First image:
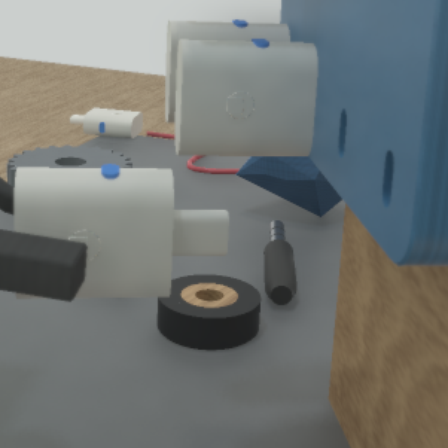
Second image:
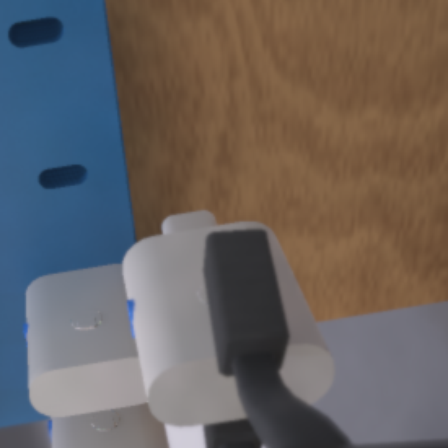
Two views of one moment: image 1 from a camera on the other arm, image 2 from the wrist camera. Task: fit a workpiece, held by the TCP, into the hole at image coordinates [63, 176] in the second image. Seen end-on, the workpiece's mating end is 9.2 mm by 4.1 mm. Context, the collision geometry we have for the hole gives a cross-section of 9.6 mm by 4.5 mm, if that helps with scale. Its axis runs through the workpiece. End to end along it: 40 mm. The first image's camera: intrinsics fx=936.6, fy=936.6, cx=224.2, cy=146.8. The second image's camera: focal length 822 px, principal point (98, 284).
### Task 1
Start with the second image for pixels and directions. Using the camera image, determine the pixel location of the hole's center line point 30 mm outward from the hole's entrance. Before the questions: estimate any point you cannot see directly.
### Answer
(73, 269)

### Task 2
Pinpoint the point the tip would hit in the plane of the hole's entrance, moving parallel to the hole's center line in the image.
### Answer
(168, 161)

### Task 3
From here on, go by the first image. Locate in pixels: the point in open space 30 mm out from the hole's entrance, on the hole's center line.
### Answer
(185, 131)

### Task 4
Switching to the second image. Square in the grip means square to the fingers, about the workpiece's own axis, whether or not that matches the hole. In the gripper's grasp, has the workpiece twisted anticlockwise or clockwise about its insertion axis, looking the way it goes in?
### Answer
Anticlockwise

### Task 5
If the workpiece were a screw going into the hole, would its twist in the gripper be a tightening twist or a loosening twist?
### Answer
It would be a loosening twist of 4 degrees.

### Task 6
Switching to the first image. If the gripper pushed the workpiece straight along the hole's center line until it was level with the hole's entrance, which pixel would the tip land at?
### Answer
(333, 232)

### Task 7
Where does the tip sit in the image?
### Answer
(226, 233)

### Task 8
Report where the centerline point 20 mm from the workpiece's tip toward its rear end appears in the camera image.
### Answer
(123, 233)

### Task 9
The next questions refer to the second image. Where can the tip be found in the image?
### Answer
(187, 222)

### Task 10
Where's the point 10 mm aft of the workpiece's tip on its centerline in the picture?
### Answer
(199, 256)

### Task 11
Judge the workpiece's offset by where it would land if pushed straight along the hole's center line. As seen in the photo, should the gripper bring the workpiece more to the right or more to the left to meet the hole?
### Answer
It should bring it more to the left.

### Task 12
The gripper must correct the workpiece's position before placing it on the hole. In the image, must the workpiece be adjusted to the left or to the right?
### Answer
To the left

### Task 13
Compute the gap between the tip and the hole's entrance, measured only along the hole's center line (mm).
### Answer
21.2

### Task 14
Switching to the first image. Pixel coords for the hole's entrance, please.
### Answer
(342, 133)

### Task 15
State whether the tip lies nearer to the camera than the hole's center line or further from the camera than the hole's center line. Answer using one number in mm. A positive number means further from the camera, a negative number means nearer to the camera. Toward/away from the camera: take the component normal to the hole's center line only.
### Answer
6.7

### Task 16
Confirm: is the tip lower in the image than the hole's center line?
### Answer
Yes

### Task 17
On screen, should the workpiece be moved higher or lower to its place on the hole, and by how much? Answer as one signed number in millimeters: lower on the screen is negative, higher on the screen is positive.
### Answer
+19.2 mm
